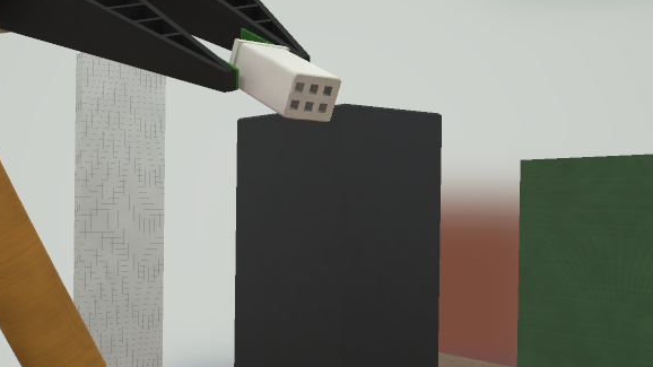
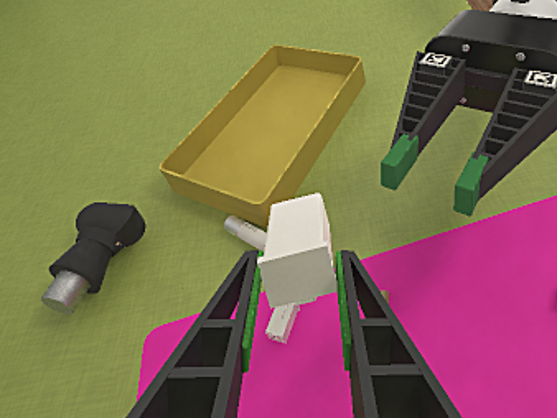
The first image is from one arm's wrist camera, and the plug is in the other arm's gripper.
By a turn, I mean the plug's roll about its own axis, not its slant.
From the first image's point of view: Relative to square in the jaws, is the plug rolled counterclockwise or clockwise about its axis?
Clockwise

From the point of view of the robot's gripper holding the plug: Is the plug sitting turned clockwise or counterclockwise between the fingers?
Counterclockwise

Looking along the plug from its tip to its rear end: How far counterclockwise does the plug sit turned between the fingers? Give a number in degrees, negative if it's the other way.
-15.6
